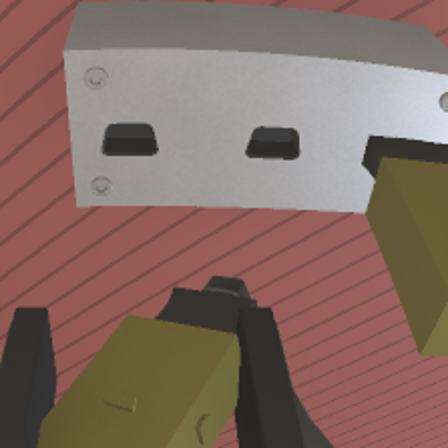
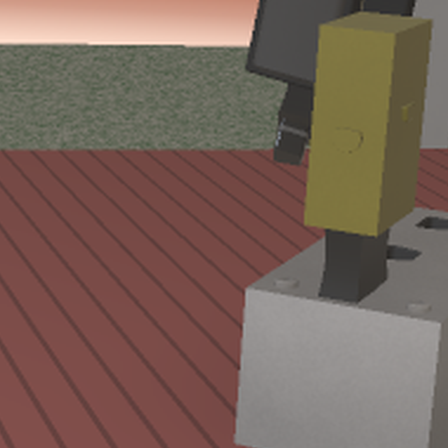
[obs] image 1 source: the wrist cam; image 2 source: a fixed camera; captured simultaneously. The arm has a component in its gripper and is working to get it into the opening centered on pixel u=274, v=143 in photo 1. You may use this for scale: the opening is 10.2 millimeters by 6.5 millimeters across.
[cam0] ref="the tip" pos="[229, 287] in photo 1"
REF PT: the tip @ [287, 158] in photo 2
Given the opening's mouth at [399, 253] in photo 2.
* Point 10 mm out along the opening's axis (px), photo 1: [283, 171]
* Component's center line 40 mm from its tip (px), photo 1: [131, 431]
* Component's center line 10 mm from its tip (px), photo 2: [299, 112]
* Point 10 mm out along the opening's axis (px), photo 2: [403, 203]
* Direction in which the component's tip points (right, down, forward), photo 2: [-0.27, 0.94, -0.21]
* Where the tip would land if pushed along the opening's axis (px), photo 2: [282, 224]
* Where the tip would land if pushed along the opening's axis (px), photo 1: [223, 244]
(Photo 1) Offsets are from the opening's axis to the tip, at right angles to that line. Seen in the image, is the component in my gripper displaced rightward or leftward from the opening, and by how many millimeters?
Leftward, 14.9 mm
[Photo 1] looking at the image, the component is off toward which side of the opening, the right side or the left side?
the left side
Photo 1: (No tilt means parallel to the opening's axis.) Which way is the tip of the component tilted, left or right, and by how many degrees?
Right, 28 degrees
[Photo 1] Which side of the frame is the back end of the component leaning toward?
Left
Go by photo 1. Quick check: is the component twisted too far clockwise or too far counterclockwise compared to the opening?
counterclockwise
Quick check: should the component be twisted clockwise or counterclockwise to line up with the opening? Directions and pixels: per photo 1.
clockwise
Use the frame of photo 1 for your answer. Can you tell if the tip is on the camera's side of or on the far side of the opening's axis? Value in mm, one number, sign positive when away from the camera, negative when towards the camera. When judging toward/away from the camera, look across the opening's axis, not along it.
23.6
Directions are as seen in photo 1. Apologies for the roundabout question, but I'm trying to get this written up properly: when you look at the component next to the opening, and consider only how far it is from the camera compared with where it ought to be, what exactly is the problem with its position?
It's too far from the camera
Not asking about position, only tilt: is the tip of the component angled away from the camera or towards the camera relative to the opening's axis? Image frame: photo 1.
Away
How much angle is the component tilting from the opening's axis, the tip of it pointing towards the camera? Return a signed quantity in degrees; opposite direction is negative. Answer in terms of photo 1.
-10
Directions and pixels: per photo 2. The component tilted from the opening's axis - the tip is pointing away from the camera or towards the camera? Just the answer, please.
Towards
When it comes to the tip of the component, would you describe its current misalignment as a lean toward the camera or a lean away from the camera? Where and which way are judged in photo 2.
Toward
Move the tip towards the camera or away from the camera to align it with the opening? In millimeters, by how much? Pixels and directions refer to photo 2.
Towards, 15.2 mm
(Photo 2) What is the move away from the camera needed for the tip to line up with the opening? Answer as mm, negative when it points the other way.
-15.2
